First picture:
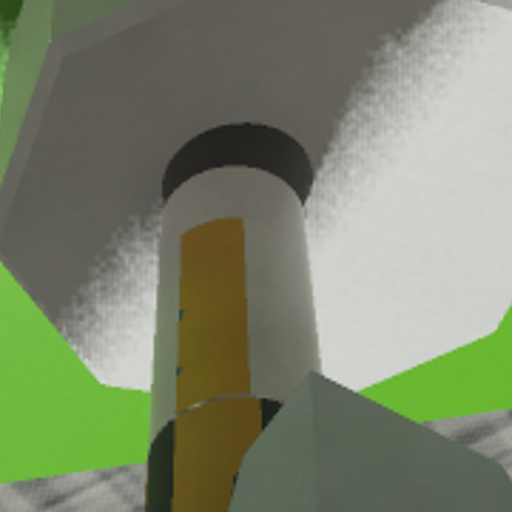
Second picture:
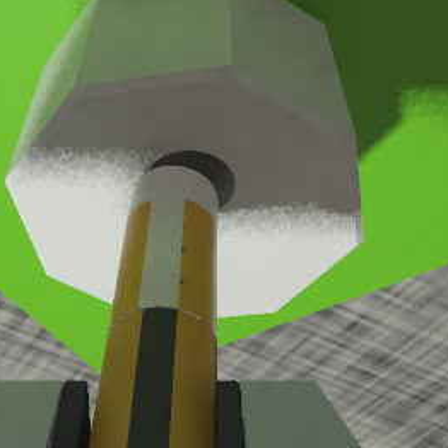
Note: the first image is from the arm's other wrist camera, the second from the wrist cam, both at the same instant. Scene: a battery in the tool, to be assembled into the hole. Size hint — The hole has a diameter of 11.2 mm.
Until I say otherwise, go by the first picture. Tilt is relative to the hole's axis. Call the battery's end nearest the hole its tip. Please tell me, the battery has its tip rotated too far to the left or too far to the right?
Too far to the right.

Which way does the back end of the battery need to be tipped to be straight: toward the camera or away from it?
The back end needs to be tipped away from the camera.

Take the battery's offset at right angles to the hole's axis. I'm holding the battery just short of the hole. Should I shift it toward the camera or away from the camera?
I should shift it toward the camera.

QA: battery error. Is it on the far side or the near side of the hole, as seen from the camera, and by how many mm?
Far side, 1.7 mm

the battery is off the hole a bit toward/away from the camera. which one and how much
away, 1.7 mm

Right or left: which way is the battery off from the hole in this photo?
It's off to the left.

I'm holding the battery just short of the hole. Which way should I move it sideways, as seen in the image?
Right.
